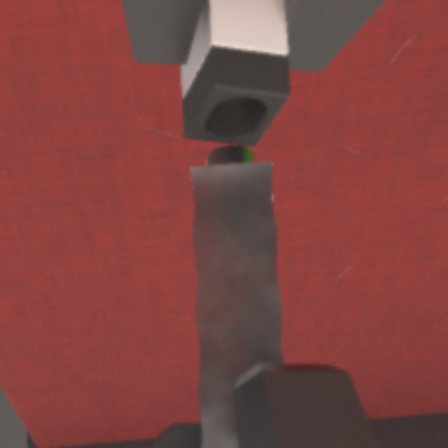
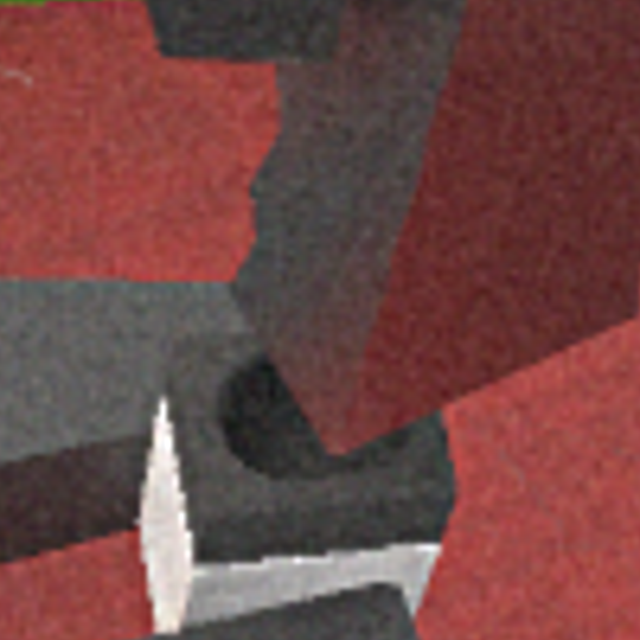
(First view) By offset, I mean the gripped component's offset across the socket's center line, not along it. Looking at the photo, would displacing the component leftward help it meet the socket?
No

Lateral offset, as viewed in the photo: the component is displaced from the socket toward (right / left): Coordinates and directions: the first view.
Left

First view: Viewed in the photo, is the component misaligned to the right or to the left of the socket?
Left

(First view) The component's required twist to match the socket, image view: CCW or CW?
CW

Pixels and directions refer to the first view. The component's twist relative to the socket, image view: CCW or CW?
CCW

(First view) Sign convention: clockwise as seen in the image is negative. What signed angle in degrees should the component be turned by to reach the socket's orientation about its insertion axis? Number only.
-20.4

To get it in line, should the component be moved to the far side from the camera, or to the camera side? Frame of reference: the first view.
To the camera side, 5.4 mm.

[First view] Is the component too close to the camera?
No.

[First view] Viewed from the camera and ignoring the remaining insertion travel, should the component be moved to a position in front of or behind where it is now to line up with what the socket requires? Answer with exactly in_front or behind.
in_front
